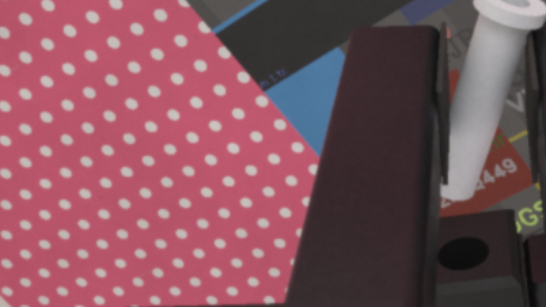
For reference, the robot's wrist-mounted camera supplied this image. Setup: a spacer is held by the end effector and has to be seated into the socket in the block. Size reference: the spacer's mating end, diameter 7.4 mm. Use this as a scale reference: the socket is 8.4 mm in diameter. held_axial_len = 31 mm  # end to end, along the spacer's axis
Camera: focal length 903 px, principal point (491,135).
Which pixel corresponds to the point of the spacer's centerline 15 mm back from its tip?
(478,101)
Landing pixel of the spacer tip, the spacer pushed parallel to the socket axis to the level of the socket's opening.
(463,253)
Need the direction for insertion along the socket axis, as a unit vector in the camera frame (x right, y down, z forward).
[0.13, 0.85, 0.51]
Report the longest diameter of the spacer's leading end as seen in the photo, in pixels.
49 px
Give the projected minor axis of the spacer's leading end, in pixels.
25 px
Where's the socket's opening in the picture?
(463,253)
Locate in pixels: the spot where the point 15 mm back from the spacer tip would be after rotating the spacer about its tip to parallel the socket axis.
(434,99)
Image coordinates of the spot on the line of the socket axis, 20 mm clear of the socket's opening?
(443,147)
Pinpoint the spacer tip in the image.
(450,185)
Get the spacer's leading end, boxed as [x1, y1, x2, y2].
[427, 171, 473, 200]
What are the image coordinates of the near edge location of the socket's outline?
(466,269)
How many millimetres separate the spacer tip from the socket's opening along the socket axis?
13.2 mm
